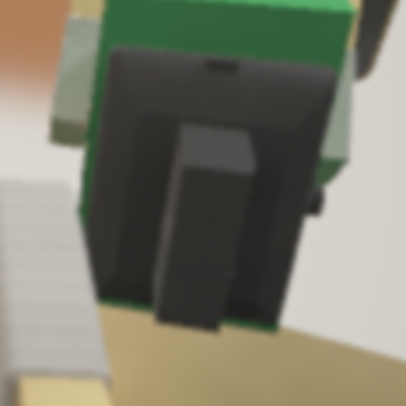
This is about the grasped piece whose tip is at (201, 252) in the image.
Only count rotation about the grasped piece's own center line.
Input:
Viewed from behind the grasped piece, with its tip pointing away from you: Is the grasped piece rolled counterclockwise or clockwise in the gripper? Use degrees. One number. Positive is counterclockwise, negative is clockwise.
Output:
-1
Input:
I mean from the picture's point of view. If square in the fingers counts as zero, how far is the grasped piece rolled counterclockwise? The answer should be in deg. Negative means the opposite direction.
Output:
1
